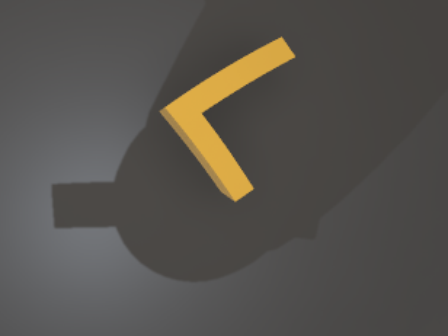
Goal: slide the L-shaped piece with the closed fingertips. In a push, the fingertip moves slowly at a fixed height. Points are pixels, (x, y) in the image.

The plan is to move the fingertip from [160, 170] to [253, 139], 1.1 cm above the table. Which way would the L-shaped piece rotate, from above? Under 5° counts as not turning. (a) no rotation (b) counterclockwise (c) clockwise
b
